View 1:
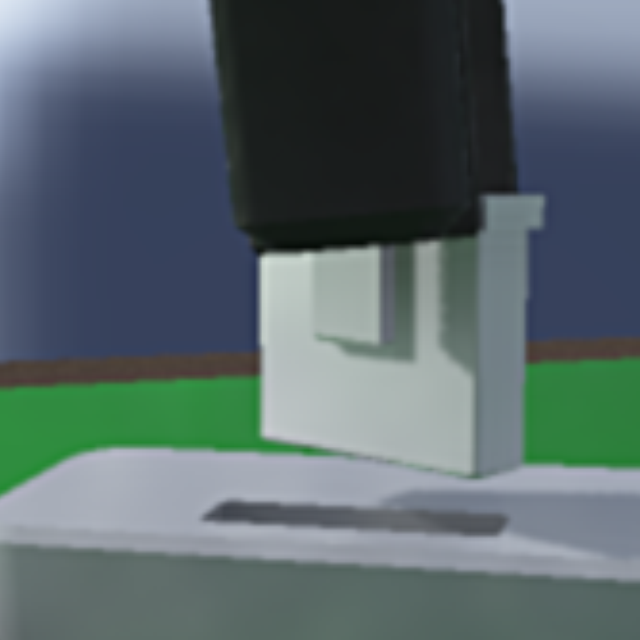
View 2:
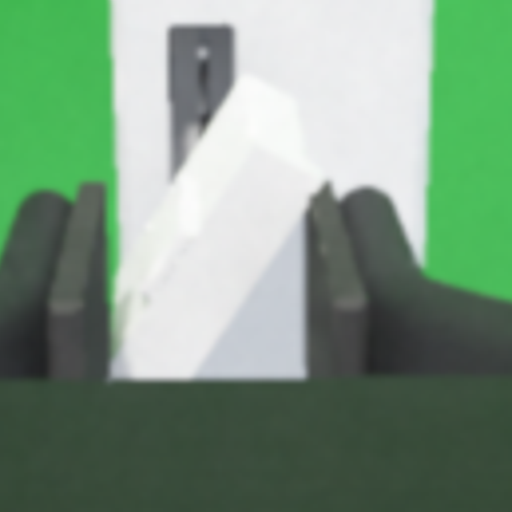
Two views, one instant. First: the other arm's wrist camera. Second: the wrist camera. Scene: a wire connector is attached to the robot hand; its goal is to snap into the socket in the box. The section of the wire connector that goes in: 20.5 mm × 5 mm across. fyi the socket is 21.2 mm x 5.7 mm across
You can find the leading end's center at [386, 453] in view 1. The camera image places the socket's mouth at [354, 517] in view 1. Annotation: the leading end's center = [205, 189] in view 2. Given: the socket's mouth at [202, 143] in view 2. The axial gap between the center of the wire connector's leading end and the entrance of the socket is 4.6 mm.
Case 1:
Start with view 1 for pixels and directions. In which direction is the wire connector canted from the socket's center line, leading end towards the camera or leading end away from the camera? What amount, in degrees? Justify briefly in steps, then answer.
If it were straight, the wire connector would be seen about 77° from end-on
It's seen about 79° from end-on
Its back end leans 79 - 77 = 2° away from the camera, so its leading end points towards the camera
Answer: towards, 2 degrees
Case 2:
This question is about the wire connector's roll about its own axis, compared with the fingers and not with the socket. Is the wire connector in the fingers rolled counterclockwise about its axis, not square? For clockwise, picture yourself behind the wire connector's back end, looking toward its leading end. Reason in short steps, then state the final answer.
Across its leading end, its midline runs from [285, 435] to [501, 475]
Square in the fingers, that would run from [244, 447] to [533, 460]
So it's rolled about 31° clockwise
Answer: no
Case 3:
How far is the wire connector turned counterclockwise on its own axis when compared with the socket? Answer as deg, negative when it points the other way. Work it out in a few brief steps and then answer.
Across its leading end, its midline runs from [285, 435] to [501, 475]
Matched to the socket, that would run from [244, 447] to [533, 460]
So it's rolled about 32° clockwise
Answer: -32
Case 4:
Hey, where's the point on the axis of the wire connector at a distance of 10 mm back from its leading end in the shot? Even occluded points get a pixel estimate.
[386, 308]
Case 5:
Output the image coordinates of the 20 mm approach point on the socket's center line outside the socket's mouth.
[351, 229]
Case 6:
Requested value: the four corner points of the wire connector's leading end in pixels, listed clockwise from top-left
[260, 439], [310, 431], [525, 469], [475, 481]
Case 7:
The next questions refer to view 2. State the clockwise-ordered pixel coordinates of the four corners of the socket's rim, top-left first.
[165, 22], [236, 22], [238, 257], [171, 257]
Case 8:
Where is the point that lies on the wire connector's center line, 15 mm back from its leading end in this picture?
[206, 269]
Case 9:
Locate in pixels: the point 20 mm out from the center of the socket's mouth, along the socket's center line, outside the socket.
[193, 244]
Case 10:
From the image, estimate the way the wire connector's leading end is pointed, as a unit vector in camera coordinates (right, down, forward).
[0.02, -0.32, 0.95]
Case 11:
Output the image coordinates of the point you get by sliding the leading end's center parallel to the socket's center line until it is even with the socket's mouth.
[207, 167]
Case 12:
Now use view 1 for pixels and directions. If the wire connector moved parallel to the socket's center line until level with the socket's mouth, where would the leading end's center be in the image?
[386, 518]
